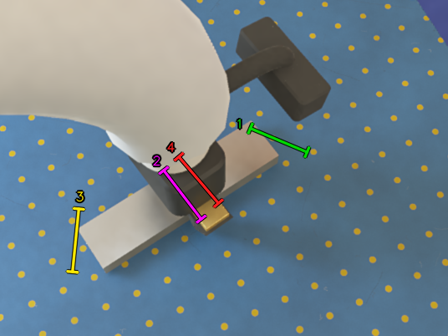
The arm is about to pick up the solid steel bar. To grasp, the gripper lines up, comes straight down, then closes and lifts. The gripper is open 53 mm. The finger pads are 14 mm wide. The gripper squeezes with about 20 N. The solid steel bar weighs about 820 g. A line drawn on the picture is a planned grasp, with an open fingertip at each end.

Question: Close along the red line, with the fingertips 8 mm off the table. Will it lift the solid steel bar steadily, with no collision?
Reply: Yes
